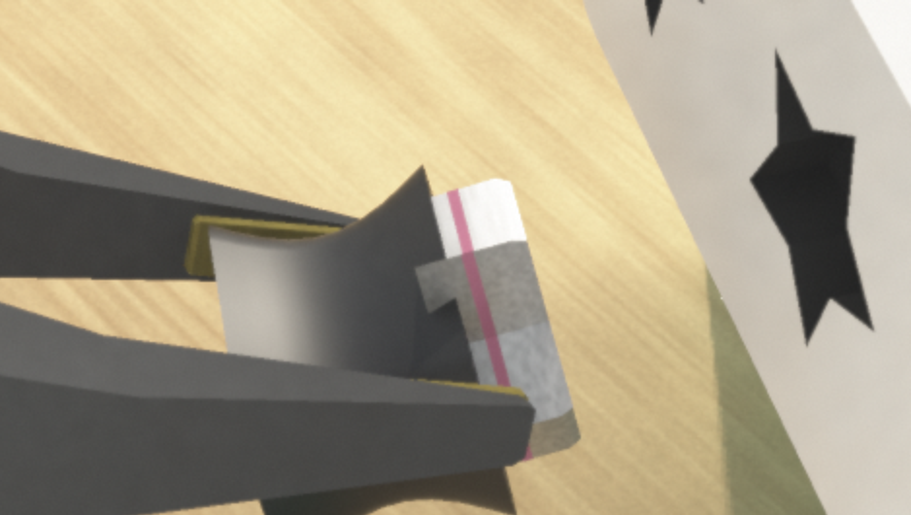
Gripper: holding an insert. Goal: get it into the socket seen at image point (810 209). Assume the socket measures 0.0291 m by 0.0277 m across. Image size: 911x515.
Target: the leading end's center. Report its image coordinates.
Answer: (547, 314)
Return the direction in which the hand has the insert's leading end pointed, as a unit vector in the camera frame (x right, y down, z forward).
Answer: [0.96, -0.27, -0.12]
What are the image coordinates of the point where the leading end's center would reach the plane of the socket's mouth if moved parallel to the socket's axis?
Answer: (721, 276)
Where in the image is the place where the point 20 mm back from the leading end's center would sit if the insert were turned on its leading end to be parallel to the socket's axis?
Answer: (356, 354)
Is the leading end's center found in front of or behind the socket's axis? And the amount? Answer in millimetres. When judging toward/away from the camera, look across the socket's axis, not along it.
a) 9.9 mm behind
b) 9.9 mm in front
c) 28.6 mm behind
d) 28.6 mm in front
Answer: c
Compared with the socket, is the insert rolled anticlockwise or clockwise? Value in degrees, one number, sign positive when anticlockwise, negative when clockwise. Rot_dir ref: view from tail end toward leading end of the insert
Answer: 12
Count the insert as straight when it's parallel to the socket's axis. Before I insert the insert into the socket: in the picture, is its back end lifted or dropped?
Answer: Dropped
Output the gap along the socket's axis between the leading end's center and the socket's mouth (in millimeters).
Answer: 18.6 mm
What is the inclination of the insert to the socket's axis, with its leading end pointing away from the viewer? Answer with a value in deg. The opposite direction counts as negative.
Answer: -15
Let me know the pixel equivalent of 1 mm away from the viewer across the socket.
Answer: 3.9
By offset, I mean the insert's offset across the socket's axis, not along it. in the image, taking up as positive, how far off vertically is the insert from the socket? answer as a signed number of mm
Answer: -4.6 mm
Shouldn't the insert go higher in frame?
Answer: Yes
